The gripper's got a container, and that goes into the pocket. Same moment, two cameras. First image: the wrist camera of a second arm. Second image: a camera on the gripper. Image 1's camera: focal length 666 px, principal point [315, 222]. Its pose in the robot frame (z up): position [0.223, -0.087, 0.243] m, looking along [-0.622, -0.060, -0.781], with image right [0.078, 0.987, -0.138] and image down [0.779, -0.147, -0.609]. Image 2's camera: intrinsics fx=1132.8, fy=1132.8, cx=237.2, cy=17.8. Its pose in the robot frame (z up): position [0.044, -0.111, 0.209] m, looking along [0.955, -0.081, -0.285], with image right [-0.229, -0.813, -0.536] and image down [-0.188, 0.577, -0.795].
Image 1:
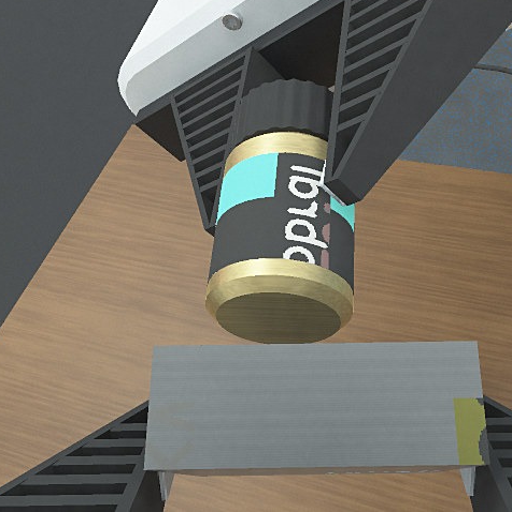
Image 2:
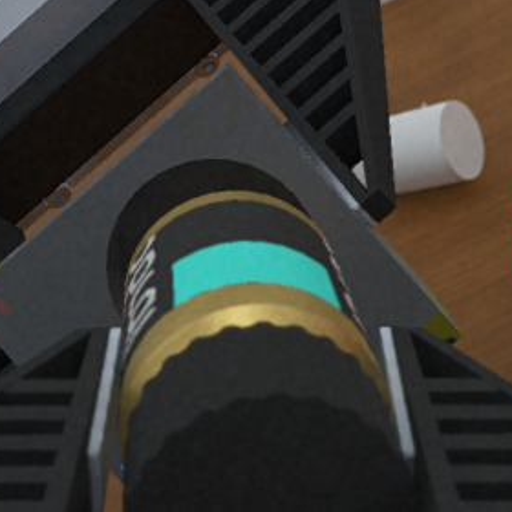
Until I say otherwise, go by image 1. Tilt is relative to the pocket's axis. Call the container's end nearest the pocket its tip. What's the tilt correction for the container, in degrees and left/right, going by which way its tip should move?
4° right
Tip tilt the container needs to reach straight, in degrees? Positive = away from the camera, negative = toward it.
+11°
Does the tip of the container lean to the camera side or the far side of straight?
It leans to the camera side, by 11°.
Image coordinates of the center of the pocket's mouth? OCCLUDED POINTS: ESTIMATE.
[286, 365]
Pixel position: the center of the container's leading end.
[278, 320]
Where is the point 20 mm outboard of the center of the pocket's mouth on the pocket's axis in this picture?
[286, 249]
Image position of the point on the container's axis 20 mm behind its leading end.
[286, 222]
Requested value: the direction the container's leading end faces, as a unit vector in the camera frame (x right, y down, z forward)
[-0.04, 0.84, -0.55]
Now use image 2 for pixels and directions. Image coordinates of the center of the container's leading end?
[231, 285]
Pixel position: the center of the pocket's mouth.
[213, 266]
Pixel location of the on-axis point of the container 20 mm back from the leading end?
[246, 371]
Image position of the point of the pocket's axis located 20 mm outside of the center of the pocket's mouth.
[208, 310]
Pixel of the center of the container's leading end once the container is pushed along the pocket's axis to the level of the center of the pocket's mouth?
[232, 269]
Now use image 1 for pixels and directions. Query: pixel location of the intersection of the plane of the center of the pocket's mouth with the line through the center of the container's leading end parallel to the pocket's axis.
[278, 368]
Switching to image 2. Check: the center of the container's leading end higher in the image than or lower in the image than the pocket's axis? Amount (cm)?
0.04 cm lower
